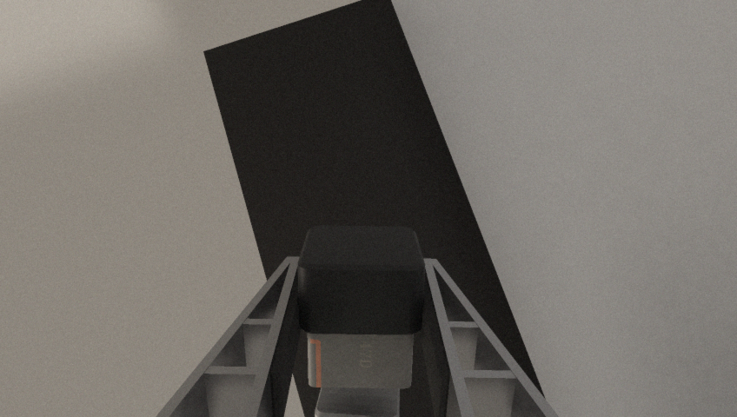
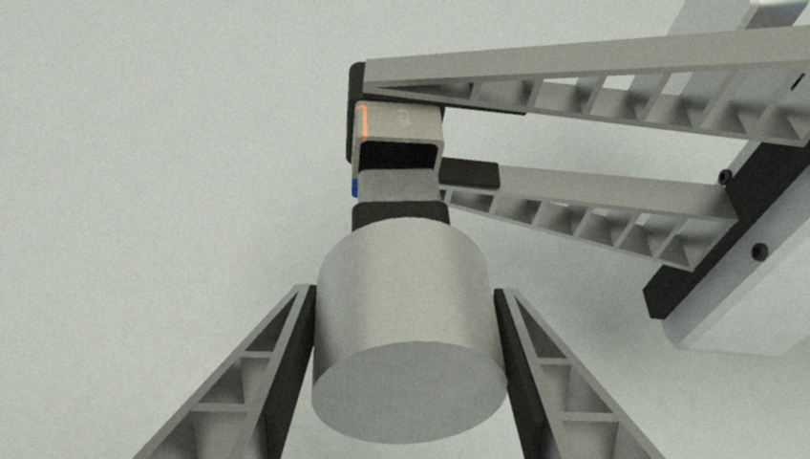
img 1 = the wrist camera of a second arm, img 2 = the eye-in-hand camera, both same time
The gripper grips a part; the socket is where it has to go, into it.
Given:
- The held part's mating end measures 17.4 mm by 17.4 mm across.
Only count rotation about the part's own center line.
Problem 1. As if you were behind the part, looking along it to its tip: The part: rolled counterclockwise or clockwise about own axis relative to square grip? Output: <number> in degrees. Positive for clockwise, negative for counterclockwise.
+2

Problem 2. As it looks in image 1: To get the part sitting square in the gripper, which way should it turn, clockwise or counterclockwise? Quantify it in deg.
2 deg clockwise

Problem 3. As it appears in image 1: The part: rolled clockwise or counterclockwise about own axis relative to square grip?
counterclockwise
